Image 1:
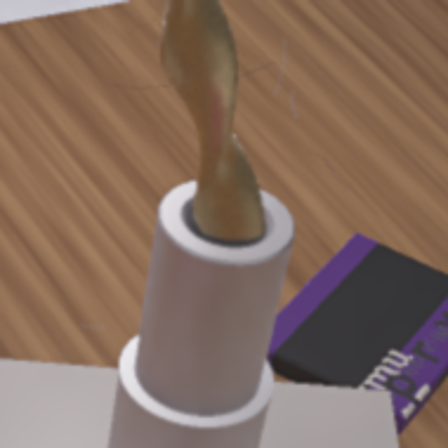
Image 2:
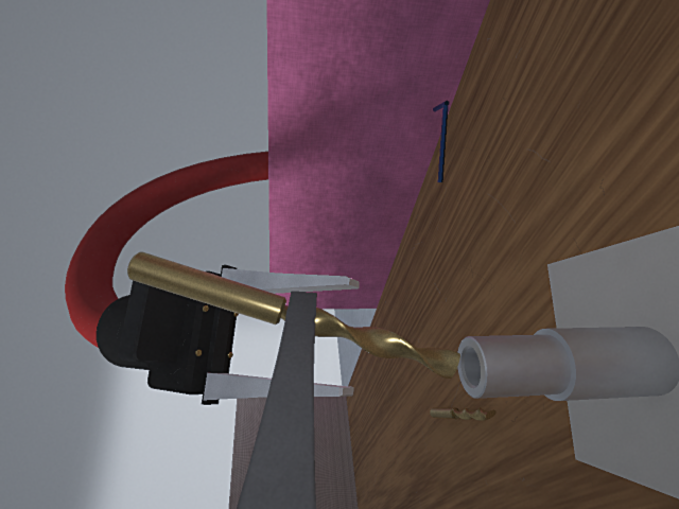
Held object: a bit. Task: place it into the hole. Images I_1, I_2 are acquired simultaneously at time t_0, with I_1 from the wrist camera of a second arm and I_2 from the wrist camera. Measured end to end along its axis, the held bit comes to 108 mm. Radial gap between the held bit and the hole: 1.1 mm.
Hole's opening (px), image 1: (227, 218)
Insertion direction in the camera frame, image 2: [0.99, 0.01, 0.16]

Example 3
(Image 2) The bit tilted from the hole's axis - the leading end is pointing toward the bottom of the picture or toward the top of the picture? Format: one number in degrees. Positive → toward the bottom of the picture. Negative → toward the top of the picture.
18

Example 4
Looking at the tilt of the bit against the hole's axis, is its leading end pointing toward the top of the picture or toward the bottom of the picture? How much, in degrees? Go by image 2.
18° down
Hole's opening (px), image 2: (470, 366)
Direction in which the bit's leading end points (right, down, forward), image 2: [0.95, 0.31, 0.07]
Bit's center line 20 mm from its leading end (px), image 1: (207, 102)
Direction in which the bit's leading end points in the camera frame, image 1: [0.22, 0.65, 0.73]
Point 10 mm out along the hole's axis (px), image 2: (440, 367)
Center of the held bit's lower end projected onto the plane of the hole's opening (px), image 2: (462, 365)
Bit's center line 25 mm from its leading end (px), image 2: (383, 343)
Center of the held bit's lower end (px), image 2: (454, 366)

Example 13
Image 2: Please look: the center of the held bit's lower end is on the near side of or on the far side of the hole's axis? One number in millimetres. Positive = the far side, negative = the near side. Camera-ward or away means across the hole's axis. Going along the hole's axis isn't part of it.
6
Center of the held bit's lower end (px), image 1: (232, 229)
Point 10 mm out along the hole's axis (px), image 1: (239, 156)
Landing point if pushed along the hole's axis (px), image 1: (229, 244)
